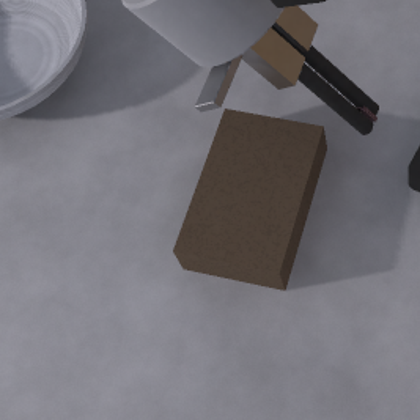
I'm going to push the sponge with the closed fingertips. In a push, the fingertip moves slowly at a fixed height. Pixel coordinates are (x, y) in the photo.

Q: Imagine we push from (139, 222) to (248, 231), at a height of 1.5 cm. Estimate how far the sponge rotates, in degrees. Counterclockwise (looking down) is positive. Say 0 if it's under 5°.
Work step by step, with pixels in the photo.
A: In the photo, it goes mostly right.
The center of mass is at (254, 197).
The push's line passes below the center of mass.
Pushing right, below the center of mass, turns it counterclockwise.
Answer: 25
